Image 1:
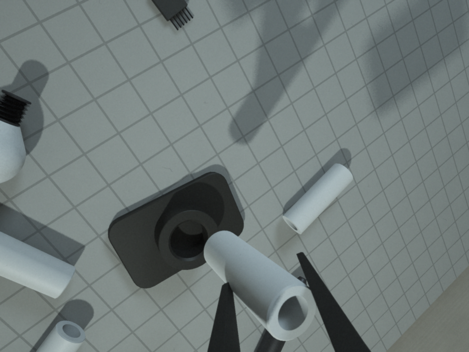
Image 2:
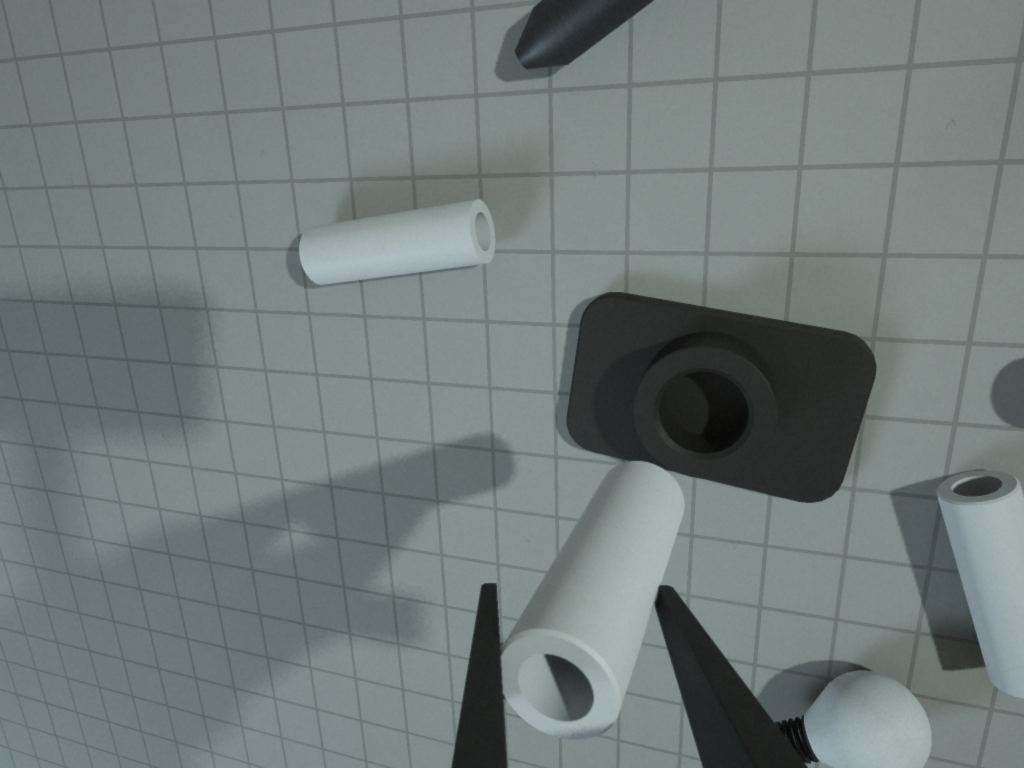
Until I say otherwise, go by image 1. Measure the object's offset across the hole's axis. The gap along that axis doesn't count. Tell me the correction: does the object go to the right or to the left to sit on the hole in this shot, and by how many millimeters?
To the left, 5.5 millimeters

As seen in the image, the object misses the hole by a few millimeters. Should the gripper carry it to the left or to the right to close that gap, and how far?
To the left, 5.5 mm

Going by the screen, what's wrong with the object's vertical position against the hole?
It's high

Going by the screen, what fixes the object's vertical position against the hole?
Bring it lower

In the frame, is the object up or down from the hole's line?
It's up from the line in the frame.

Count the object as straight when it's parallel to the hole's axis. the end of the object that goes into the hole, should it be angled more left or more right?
right

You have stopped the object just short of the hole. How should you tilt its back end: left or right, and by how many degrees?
Left, 2°

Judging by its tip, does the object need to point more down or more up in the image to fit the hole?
up
